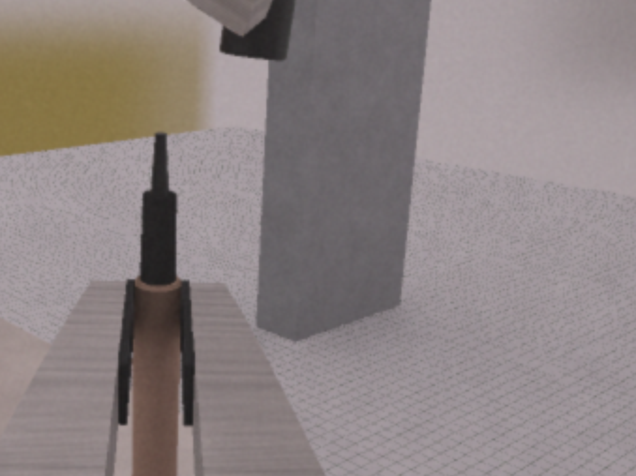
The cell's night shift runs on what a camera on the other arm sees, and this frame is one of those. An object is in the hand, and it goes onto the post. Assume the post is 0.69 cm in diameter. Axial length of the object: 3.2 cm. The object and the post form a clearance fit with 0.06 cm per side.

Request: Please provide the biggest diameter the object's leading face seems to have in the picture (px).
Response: 68 px
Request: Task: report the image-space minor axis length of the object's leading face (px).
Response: 5 px
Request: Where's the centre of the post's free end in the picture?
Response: (160, 133)
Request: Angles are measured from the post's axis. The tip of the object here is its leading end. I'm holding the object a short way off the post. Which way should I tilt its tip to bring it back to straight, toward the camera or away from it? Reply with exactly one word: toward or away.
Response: away
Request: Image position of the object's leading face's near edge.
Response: (254, 58)
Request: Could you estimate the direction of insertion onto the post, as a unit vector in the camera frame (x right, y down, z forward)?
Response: [-0.02, 0.92, 0.39]
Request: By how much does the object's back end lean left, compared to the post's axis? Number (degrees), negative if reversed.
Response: -5
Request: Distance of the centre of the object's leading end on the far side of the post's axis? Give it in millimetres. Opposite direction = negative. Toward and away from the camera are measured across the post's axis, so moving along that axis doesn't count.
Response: -10
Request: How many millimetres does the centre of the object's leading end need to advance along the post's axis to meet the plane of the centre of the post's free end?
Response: 15 mm
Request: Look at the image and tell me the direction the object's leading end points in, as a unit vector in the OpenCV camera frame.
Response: [-0.11, 0.94, 0.32]
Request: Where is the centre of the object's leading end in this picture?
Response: (252, 56)
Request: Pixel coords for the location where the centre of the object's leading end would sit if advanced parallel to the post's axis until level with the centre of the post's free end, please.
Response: (247, 149)
